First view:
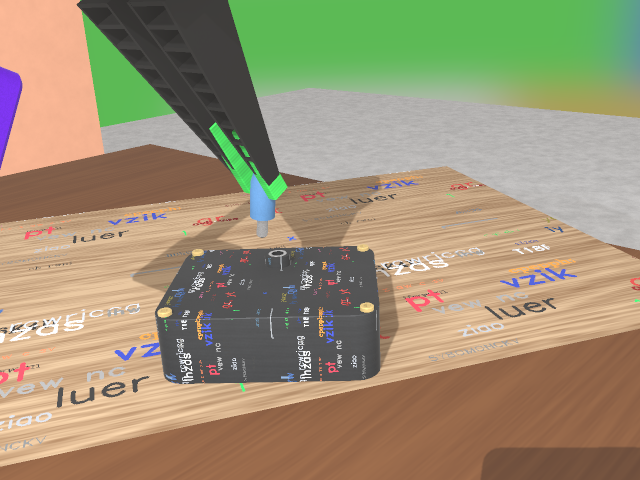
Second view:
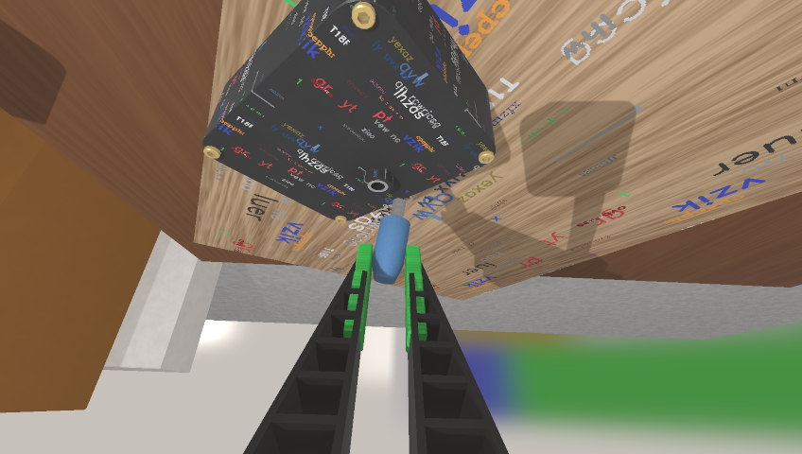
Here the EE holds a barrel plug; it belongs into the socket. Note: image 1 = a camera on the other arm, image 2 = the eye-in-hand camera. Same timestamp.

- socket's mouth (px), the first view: (277, 253)
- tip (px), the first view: (262, 236)
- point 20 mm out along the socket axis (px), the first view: (274, 215)
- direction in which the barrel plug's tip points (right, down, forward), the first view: [-0.05, 0.90, 0.44]
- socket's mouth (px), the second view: (377, 186)
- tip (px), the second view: (399, 200)
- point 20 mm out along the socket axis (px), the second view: (374, 227)
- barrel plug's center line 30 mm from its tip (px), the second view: (386, 266)
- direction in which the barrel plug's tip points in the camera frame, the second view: [0.16, -0.87, 0.47]
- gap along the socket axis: 0.0072 m
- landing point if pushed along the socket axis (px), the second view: (400, 186)
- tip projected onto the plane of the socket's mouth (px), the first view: (263, 249)

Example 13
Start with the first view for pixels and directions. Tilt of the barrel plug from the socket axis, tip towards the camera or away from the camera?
away

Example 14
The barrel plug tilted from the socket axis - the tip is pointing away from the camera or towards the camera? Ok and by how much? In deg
away, 6°

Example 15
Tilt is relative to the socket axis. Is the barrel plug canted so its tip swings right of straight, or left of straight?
Left

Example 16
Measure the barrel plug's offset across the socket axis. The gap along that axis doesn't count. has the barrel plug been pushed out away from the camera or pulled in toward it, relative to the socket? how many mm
pushed out away from the camera, 6.8 mm

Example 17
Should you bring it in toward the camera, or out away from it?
In toward the camera

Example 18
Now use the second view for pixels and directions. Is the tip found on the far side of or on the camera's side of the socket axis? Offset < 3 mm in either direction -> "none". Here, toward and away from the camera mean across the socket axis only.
none

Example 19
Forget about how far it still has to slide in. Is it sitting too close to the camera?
Yes
